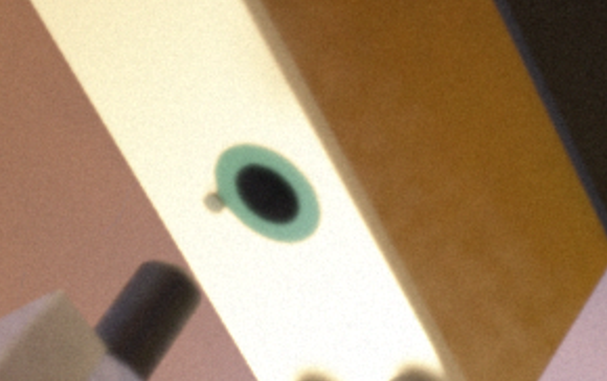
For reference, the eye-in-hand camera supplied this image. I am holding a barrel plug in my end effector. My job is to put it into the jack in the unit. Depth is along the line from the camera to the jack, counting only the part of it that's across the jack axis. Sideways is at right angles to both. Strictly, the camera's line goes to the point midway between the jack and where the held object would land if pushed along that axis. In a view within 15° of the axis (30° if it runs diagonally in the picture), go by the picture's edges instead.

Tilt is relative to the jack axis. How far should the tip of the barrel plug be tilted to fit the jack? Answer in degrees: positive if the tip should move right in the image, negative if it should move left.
+7°
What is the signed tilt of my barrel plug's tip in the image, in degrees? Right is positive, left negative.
-7°
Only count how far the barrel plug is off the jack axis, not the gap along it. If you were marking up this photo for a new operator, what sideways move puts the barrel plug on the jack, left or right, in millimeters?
Right, 0.8 mm
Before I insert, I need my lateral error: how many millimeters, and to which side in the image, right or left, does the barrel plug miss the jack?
0.8 mm, left
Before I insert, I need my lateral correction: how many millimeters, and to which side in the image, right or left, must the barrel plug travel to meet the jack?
0.8 mm, right
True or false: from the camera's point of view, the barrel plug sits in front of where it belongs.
False
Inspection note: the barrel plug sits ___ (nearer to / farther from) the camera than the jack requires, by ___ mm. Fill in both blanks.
Farther from, 2.3 mm
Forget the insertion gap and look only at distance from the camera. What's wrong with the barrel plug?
Too far from the camera.
